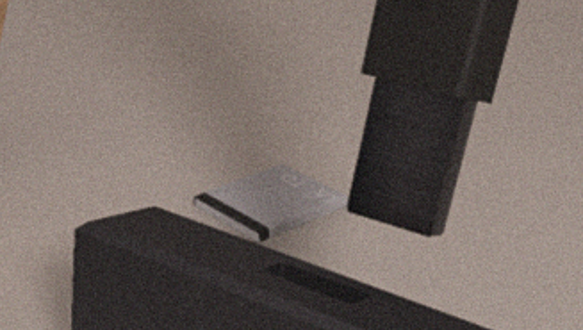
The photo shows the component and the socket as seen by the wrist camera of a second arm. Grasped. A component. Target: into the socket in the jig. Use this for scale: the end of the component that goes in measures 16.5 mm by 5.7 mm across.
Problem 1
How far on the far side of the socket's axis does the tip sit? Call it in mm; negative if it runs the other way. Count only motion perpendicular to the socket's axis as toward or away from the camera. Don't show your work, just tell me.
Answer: 12
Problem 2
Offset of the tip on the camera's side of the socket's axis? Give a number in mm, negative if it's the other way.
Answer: -12
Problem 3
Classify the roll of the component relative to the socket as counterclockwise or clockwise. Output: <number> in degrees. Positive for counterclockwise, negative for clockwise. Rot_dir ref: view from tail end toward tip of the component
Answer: -1.5
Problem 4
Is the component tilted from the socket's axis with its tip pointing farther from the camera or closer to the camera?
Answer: closer
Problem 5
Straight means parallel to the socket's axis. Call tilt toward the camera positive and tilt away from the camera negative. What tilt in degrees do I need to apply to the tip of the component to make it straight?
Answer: -8.3°
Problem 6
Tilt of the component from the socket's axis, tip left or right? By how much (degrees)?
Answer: left, 2.7 deg
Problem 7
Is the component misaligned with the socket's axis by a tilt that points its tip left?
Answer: yes
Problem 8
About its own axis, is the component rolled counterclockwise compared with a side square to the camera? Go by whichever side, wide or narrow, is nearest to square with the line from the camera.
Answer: no
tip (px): (393, 223)
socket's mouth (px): (316, 282)
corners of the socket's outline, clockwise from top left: (260, 270), (283, 261), (372, 295), (351, 304)
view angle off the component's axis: 82.3 deg
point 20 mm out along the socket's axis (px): (336, 157)
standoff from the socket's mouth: 8 mm
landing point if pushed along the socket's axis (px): (384, 269)
